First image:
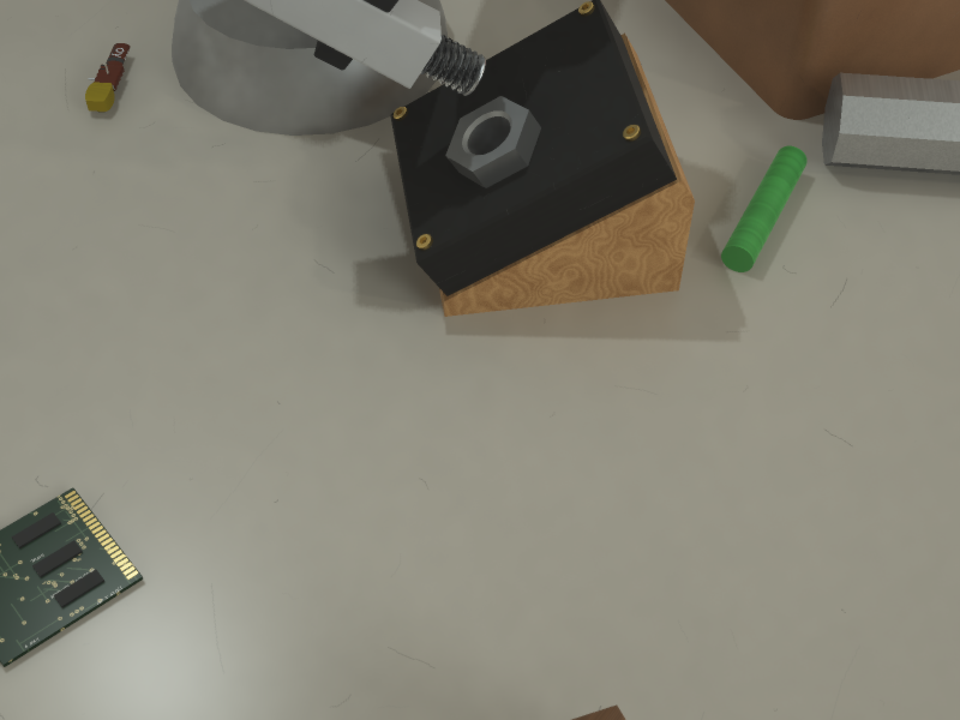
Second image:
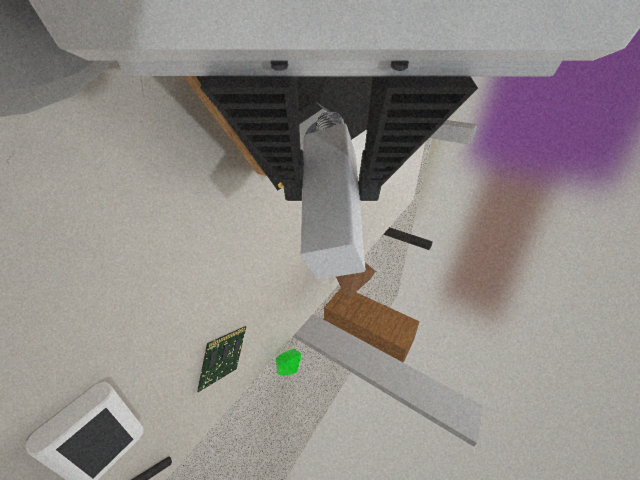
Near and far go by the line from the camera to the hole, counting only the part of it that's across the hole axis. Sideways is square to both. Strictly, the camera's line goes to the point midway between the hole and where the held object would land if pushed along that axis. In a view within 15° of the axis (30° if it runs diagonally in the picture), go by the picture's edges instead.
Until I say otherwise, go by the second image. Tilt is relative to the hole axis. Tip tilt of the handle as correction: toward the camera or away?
As correction, the tip should be tilted 19° toward the camera.
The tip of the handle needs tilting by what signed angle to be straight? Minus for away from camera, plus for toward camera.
+19°
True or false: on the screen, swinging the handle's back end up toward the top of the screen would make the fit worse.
False
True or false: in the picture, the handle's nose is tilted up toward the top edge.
True
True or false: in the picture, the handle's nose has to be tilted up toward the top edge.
False
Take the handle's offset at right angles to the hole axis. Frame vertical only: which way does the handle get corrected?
Toward the bottom
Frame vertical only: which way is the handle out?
Toward the top
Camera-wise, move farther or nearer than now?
Farther
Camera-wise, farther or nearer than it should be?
Nearer
